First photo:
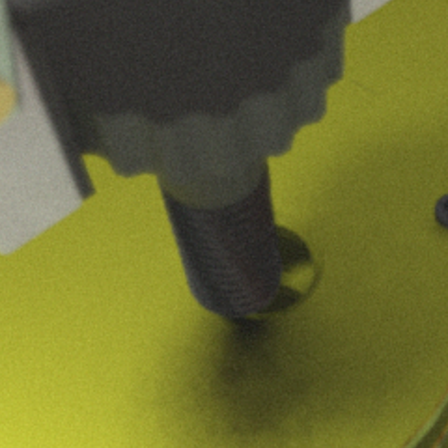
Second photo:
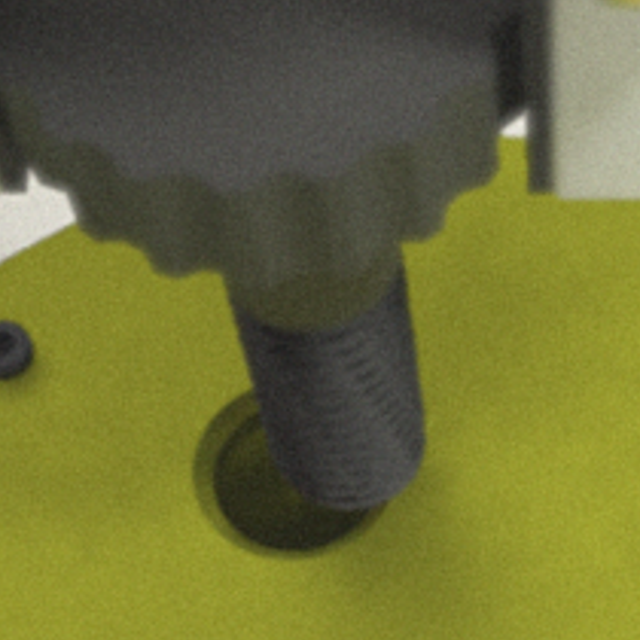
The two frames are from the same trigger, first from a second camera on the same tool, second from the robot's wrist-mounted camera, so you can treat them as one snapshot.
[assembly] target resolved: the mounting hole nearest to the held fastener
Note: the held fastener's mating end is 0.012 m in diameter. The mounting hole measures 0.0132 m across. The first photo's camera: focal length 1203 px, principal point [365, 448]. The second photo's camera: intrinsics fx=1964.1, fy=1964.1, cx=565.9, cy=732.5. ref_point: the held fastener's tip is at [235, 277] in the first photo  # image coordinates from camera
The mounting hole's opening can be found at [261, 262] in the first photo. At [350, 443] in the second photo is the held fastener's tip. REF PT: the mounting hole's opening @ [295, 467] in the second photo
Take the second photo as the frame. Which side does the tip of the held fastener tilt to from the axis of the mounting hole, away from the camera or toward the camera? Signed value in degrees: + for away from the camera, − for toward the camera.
0
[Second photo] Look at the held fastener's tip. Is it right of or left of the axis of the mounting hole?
right
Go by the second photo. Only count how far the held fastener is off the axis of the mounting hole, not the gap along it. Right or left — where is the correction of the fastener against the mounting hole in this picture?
Left
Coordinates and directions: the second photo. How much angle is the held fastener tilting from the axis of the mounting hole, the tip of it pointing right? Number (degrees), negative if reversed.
0
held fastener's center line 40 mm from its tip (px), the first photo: [191, 66]
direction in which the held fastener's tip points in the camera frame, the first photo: [0.00, 0.35, 0.94]
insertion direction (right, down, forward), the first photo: [0.00, 0.35, 0.94]
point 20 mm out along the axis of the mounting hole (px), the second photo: [256, 324]
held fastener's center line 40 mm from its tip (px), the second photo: [277, 97]
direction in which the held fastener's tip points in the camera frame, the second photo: [0.00, 0.35, 0.94]
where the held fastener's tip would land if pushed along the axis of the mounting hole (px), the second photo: [353, 459]
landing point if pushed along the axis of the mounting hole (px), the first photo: [237, 286]
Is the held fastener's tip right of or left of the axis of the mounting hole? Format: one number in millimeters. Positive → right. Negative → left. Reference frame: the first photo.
-3.6
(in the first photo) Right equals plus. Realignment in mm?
3.6 mm
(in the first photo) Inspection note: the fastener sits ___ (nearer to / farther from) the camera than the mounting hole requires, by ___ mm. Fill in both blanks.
Nearer to, 2.7 mm
